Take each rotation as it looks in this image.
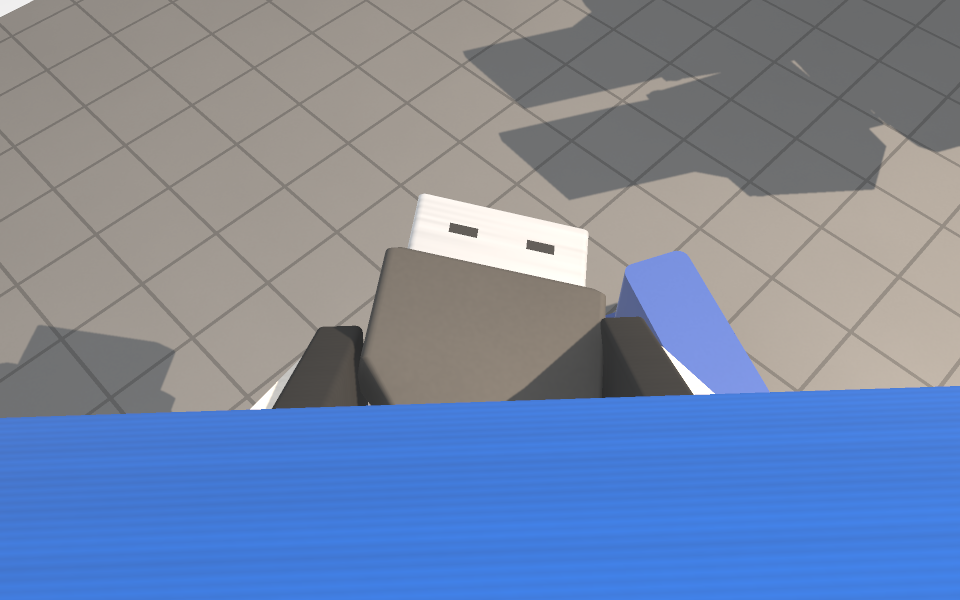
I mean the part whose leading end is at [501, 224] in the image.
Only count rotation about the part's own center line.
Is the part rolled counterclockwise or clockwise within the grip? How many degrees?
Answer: clockwise, 12 deg

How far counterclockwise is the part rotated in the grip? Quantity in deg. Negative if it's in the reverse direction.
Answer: -12
